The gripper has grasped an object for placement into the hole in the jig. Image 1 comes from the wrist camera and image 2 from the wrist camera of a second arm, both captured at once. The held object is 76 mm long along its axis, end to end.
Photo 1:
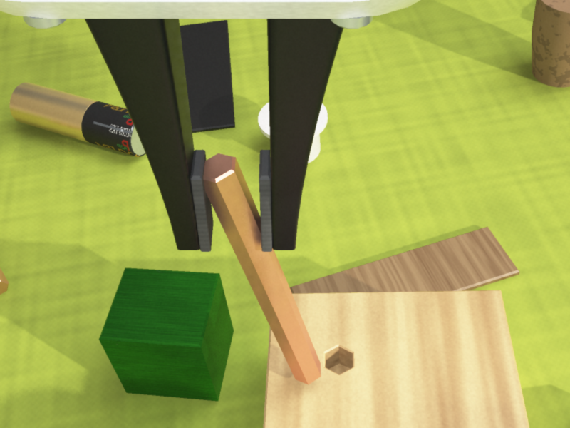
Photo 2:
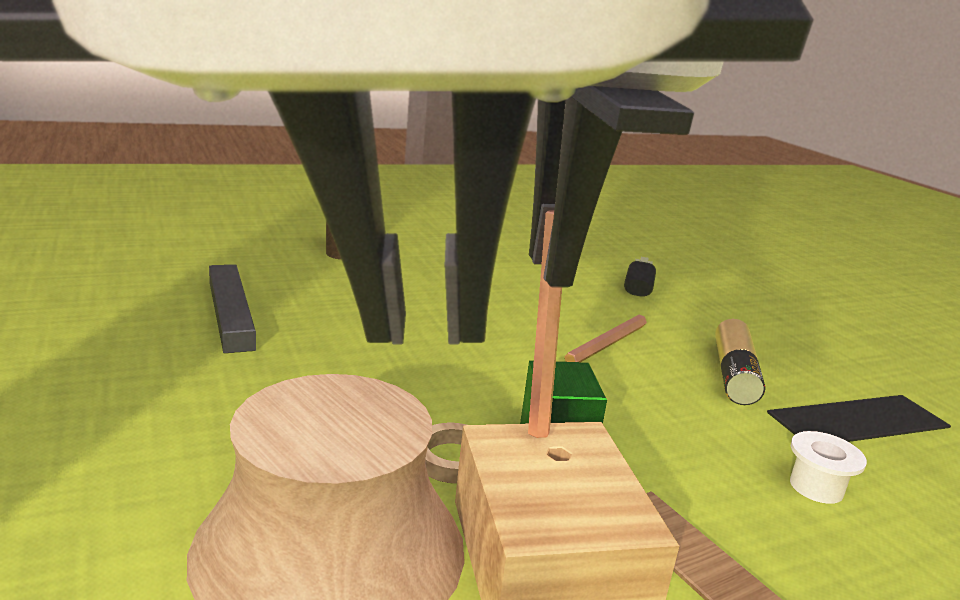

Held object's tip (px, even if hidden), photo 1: (308, 372)
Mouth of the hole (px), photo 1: (338, 359)
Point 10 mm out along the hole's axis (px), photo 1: (337, 339)
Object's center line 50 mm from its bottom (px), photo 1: (255, 252)
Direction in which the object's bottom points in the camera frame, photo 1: [0.24, 0.66, 0.71]
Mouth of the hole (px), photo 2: (559, 453)
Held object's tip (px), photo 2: (538, 434)
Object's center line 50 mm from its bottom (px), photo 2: (550, 290)
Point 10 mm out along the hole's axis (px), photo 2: (563, 428)
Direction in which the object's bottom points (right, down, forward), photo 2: [-0.06, 0.97, 0.24]
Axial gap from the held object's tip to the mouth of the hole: 3 mm
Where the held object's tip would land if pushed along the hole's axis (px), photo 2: (537, 440)
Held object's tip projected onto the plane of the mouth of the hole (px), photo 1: (309, 377)

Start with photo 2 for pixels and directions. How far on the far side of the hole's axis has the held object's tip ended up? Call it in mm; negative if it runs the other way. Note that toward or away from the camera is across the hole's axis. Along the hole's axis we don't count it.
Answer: 5

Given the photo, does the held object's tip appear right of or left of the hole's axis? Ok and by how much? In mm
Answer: Left, 8 mm

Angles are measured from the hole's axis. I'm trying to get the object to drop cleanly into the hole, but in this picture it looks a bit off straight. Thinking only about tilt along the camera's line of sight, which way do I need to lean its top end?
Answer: Toward the camera

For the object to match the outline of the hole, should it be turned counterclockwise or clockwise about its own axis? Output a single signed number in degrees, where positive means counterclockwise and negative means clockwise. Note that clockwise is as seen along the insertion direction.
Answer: -2
